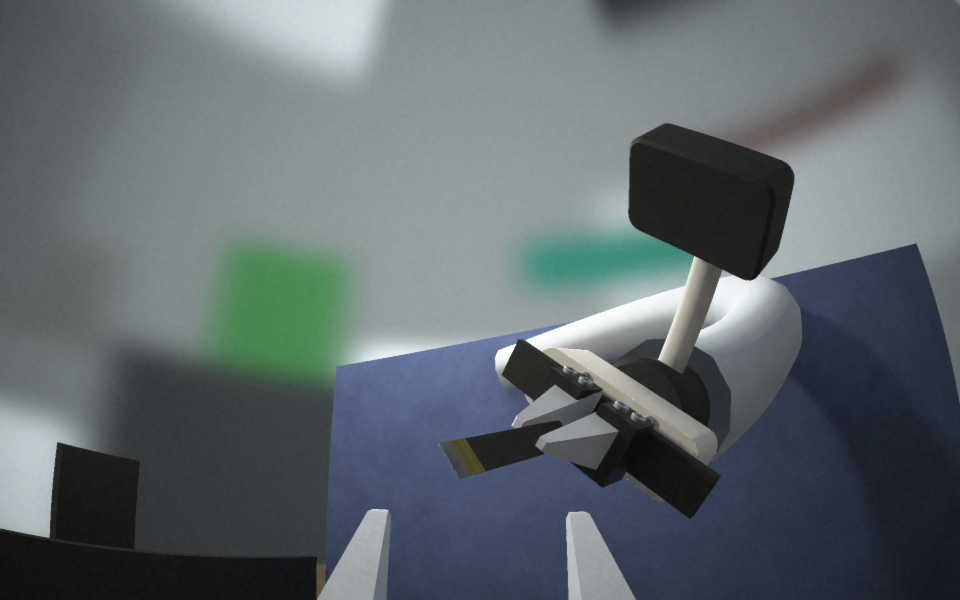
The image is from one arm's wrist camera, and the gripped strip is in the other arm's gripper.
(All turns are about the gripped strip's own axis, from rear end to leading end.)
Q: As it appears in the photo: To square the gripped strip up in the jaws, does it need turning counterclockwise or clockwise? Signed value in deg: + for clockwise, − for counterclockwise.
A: -18
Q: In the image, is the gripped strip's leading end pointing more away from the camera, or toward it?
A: Toward
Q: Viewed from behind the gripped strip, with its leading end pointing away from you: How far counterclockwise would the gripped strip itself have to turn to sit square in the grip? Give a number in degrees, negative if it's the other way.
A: -18
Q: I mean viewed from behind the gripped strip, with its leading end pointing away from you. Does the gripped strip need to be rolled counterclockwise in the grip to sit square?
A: No
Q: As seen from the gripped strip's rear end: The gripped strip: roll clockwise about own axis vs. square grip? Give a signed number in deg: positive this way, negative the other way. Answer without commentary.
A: -18
